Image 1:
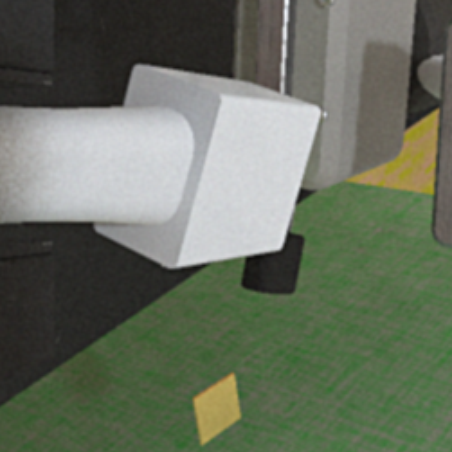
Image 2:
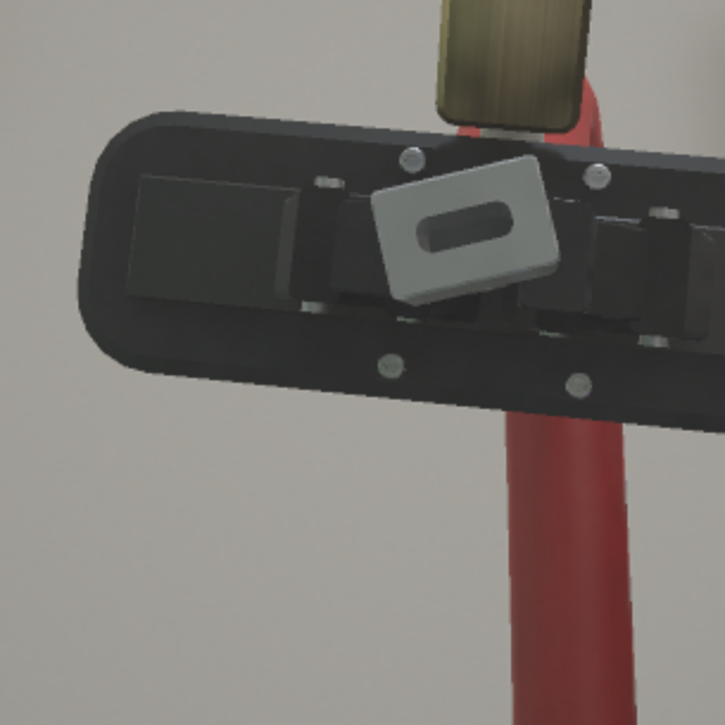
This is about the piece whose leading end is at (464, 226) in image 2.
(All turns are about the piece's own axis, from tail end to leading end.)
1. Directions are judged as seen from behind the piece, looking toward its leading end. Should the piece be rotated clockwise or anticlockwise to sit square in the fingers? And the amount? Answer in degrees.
Anticlockwise, 19°

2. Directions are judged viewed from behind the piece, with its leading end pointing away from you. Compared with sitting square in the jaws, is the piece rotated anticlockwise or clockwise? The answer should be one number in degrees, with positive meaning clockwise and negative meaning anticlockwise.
19
